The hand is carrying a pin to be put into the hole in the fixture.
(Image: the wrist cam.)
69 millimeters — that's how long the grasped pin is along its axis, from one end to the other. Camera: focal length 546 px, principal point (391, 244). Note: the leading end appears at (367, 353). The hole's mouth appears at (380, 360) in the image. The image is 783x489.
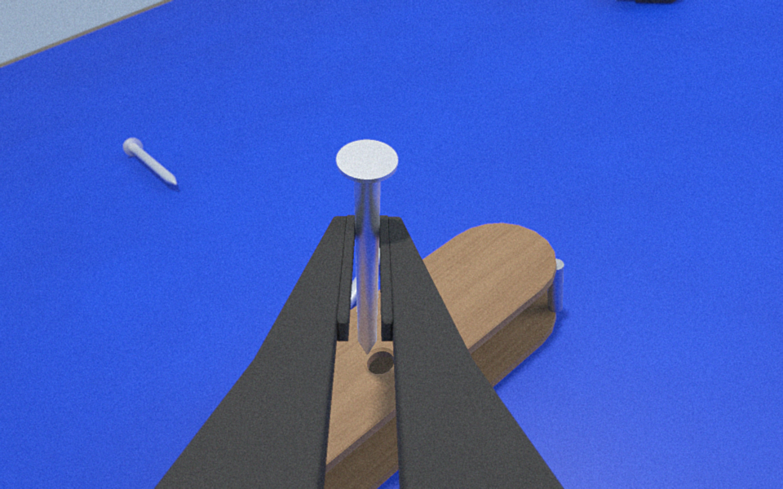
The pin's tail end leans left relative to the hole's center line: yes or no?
no
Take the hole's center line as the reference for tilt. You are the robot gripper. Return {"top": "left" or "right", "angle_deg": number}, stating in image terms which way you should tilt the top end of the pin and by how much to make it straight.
{"top": "left", "angle_deg": 10}
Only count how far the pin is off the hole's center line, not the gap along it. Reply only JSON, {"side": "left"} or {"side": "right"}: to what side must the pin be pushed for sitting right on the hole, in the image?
{"side": "right"}
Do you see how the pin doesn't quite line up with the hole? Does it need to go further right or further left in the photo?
It needs to go further right.
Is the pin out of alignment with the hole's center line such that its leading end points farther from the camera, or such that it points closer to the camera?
farther
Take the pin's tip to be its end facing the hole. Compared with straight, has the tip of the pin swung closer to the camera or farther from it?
farther
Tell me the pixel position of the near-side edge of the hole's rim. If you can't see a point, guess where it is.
(383, 371)
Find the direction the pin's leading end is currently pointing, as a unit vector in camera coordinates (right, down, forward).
[-0.03, 0.67, 0.74]
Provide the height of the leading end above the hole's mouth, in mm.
4.2 mm
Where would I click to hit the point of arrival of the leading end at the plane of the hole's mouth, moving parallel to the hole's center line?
(370, 362)
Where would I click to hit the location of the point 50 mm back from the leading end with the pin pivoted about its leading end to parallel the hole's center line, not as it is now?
(317, 214)
